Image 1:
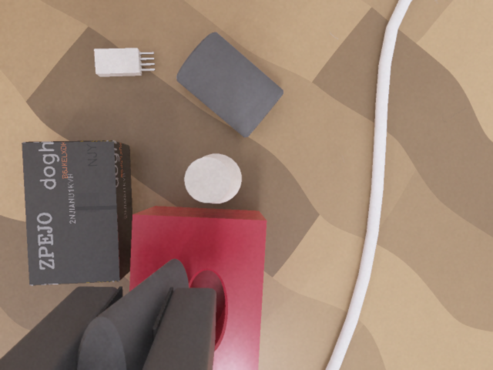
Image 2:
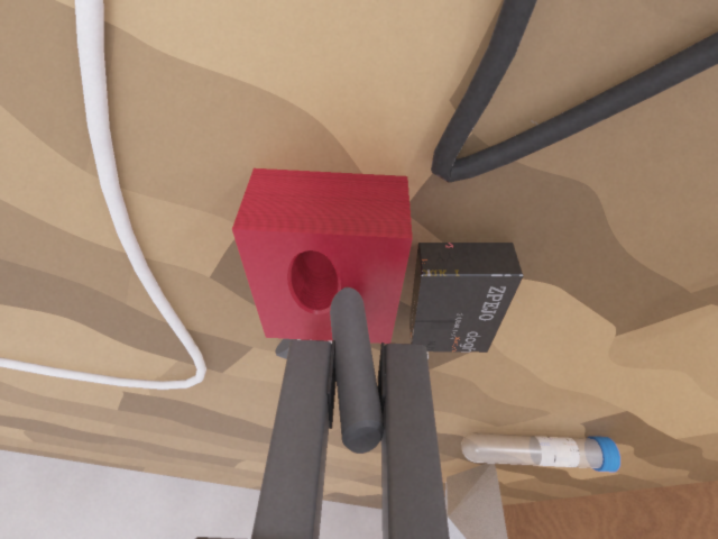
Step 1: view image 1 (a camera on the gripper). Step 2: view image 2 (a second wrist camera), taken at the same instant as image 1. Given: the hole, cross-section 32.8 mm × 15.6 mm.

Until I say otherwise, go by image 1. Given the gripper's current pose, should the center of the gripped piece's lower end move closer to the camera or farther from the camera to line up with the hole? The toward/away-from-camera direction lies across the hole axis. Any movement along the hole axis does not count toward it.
farther
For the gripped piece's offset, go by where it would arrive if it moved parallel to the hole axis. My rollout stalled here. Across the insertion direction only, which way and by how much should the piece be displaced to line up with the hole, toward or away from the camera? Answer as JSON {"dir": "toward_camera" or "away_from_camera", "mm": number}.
{"dir": "away_from_camera", "mm": 4.8}
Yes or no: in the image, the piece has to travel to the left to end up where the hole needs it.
No
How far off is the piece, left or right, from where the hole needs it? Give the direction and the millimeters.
12.7 mm left
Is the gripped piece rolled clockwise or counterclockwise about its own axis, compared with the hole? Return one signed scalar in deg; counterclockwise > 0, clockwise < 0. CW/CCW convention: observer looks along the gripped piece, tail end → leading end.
1
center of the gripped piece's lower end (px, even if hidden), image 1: (175, 296)
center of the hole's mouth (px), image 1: (205, 312)
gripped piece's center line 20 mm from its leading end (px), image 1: (149, 327)
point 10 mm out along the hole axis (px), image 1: (202, 327)
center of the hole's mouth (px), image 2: (314, 285)
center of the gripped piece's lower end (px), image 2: (346, 309)
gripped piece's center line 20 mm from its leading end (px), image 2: (353, 364)
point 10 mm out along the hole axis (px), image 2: (310, 311)
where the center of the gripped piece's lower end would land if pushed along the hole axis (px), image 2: (347, 301)
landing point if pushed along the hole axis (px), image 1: (177, 291)
